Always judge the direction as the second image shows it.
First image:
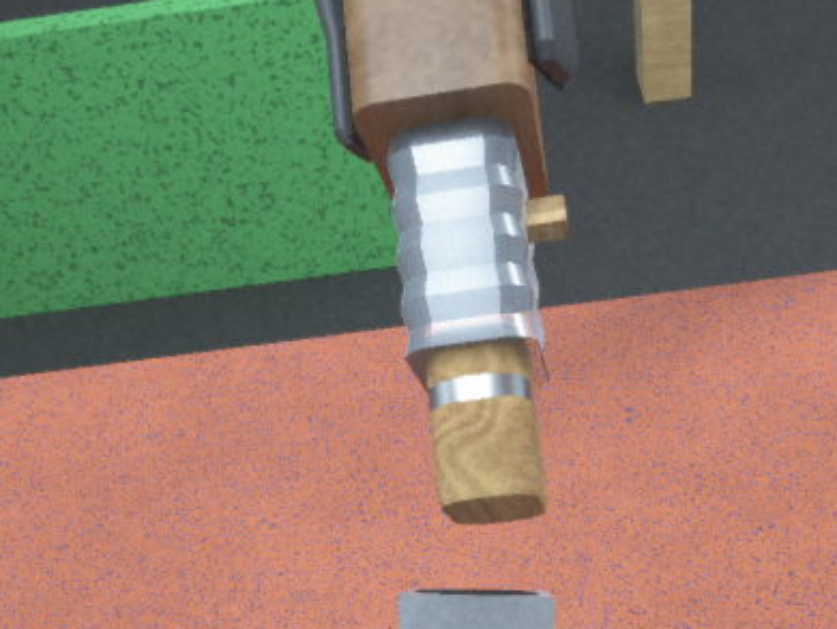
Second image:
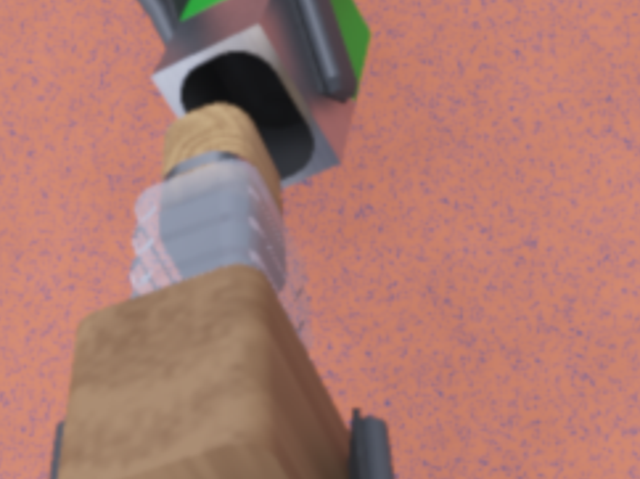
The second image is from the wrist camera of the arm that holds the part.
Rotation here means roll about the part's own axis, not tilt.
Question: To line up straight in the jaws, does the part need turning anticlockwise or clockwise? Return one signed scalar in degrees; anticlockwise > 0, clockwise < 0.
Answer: -23.6
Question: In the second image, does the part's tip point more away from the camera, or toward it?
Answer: Away
